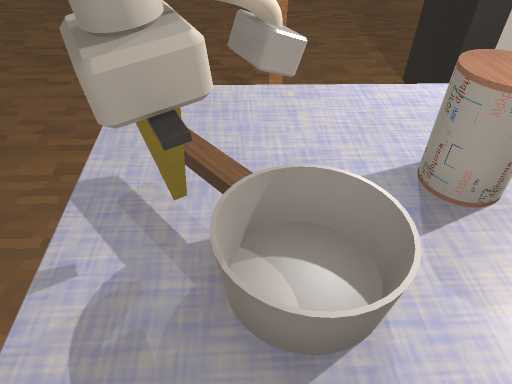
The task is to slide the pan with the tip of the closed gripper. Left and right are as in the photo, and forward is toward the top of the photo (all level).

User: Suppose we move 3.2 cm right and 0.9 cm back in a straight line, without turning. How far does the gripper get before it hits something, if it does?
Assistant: About 2.5 cm
